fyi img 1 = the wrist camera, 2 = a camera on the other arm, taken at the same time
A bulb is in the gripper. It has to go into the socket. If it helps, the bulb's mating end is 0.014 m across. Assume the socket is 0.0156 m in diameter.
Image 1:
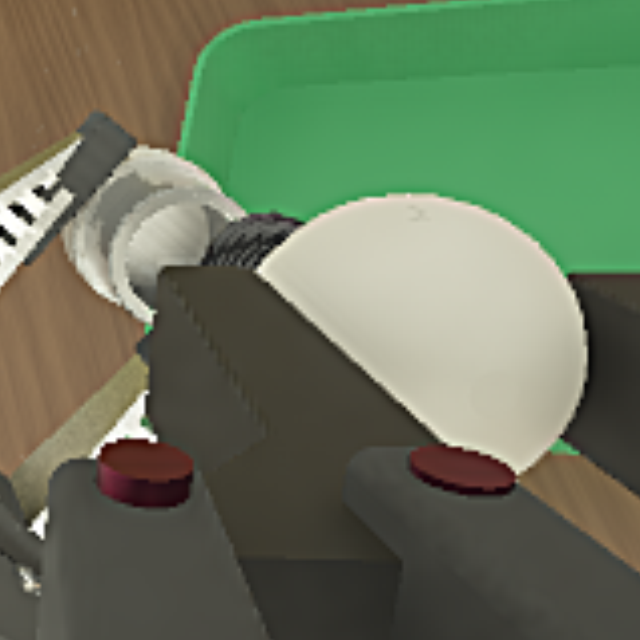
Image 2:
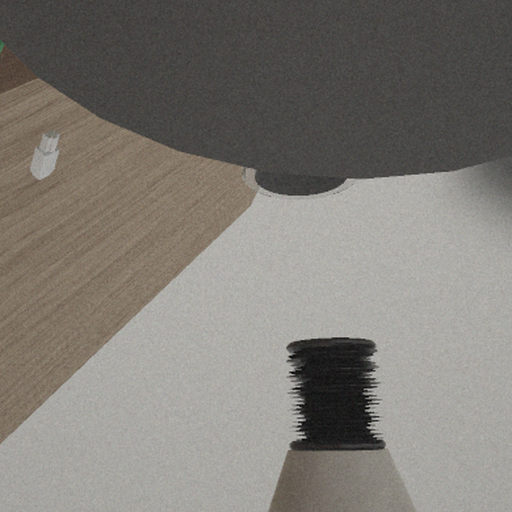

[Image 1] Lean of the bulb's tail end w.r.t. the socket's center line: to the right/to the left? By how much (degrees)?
2.1° right

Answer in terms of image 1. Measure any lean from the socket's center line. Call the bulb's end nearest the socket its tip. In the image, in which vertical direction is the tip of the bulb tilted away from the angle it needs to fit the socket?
Down

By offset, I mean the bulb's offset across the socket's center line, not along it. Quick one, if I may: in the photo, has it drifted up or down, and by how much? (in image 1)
Up, 5.3 mm

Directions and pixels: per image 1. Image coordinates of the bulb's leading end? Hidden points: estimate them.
(257, 272)

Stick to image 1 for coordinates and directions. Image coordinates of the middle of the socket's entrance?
(184, 260)

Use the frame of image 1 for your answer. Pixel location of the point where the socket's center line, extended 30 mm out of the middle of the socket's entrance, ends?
(269, 330)

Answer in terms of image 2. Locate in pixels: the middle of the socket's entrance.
(301, 177)

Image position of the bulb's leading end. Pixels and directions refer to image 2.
(330, 343)

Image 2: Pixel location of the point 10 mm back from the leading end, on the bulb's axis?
(335, 417)

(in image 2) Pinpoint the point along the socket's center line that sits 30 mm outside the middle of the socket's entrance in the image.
(310, 369)

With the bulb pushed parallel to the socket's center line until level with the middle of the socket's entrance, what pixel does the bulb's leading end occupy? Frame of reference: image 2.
(320, 186)

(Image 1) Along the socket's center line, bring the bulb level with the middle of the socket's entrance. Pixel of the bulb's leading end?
(185, 221)
